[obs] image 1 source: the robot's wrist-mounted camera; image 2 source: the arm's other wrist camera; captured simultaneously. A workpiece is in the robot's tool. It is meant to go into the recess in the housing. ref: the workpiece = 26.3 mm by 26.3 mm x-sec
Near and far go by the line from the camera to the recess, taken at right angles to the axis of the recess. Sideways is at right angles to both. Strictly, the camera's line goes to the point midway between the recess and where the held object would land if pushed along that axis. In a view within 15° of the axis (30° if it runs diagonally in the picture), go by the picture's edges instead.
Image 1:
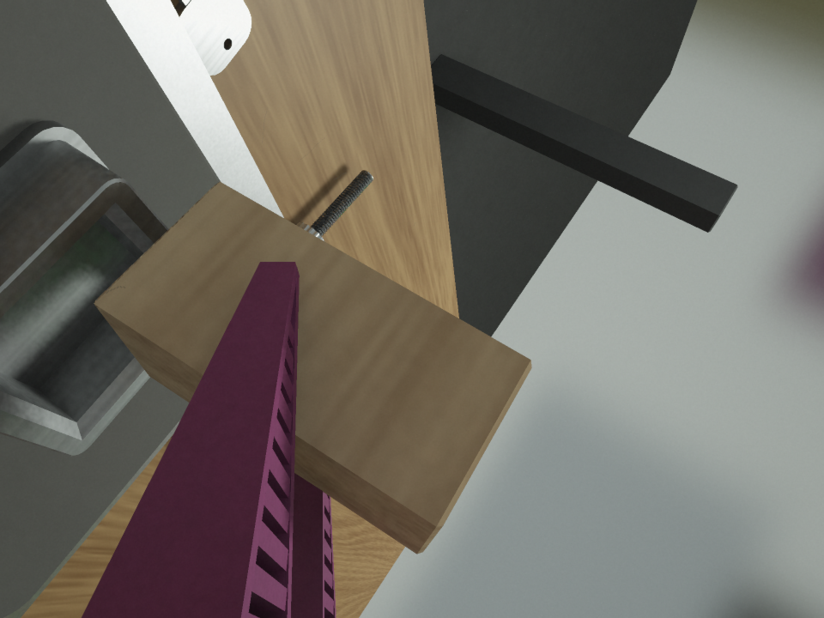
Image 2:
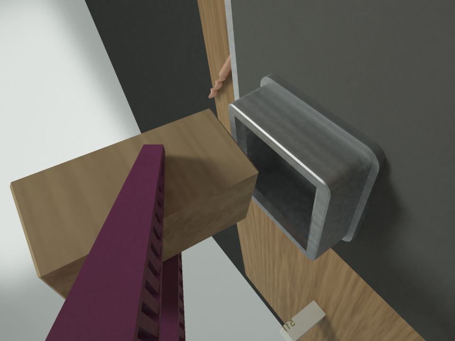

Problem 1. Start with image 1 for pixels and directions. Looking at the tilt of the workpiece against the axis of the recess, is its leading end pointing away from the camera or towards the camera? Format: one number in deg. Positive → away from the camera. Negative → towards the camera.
-7
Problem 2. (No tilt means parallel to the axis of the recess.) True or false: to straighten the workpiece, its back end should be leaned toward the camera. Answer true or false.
true
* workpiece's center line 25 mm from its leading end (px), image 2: (156, 198)
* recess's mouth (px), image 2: (271, 186)
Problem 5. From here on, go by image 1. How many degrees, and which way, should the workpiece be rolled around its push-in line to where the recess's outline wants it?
9° counterclockwise.
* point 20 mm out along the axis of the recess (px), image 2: (215, 223)
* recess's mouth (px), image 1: (97, 333)
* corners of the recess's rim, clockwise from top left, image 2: (239, 124), (311, 188), (302, 243), (244, 184)
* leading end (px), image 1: (179, 282)
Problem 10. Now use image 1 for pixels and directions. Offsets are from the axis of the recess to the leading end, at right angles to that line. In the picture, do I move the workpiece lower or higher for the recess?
Move it lower in the picture.
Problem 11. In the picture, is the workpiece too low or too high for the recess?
It's too high in the picture.
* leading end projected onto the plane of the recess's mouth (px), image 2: (242, 157)
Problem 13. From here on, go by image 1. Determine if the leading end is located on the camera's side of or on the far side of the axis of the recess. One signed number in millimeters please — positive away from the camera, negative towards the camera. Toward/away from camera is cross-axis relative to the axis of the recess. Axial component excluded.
0.9
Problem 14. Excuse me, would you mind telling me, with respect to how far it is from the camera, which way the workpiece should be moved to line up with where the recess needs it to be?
Nearer the camera
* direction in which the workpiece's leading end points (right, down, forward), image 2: [0.85, -0.39, 0.36]
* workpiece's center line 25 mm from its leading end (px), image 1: (302, 358)
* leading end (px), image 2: (230, 164)
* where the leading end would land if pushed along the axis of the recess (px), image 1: (159, 268)
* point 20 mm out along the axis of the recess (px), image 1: (183, 400)
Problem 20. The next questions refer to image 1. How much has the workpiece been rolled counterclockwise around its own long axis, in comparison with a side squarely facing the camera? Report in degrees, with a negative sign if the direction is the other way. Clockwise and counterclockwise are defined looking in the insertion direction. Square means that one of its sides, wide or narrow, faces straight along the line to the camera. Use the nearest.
-17
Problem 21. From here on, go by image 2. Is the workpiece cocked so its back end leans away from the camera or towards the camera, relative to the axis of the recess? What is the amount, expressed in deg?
4° towards
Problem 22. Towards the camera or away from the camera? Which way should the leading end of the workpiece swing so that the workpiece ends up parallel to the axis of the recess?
towards
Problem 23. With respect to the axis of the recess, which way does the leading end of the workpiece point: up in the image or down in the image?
down
